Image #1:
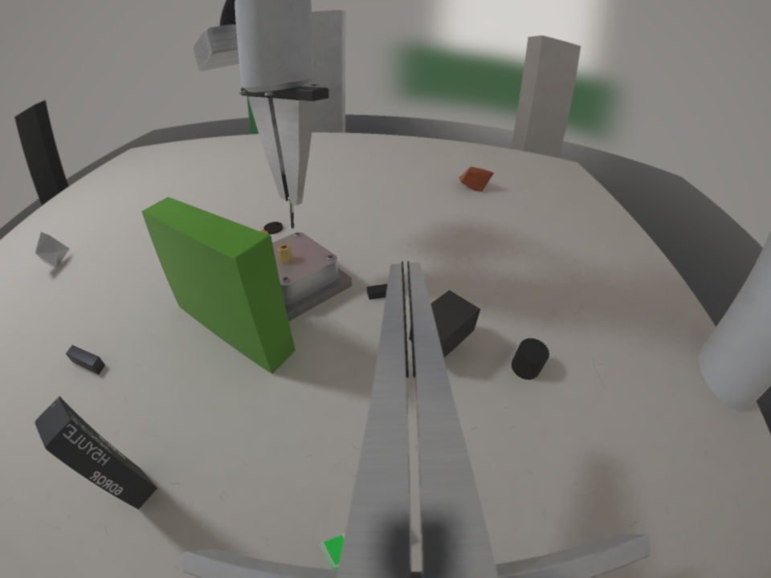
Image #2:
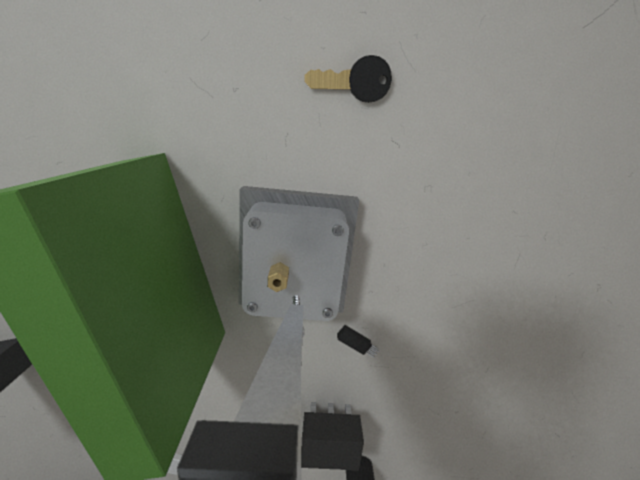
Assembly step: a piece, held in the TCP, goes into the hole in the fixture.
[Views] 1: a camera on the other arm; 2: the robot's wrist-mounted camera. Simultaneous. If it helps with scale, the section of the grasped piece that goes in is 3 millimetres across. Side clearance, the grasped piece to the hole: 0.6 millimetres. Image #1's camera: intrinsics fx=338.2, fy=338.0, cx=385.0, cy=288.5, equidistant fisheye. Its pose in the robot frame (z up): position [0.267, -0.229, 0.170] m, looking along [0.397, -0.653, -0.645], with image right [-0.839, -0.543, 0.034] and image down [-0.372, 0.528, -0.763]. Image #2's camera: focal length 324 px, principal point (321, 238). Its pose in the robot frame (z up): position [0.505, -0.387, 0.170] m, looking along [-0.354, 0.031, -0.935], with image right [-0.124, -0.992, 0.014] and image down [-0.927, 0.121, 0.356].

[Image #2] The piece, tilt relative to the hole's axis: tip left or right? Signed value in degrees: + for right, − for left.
-5
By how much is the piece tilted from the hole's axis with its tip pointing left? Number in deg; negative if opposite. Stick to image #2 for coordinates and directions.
5
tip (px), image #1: (292, 228)
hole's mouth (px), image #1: (283, 247)
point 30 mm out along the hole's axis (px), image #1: (278, 210)
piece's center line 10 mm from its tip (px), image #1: (291, 215)
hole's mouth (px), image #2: (277, 283)
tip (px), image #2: (295, 297)
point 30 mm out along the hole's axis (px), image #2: (268, 321)
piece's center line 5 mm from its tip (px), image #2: (296, 304)
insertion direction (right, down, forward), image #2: [-0.01, -0.36, 0.93]
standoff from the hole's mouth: 12.1 mm
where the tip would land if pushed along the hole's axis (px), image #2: (297, 284)
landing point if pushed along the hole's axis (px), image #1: (294, 242)
